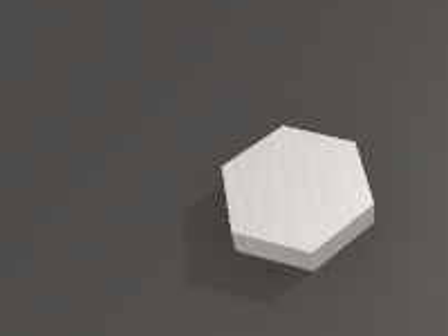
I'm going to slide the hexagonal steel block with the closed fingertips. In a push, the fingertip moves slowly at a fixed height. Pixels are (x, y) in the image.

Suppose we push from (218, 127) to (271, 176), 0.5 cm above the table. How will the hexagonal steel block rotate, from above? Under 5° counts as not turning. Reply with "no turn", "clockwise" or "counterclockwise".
no turn
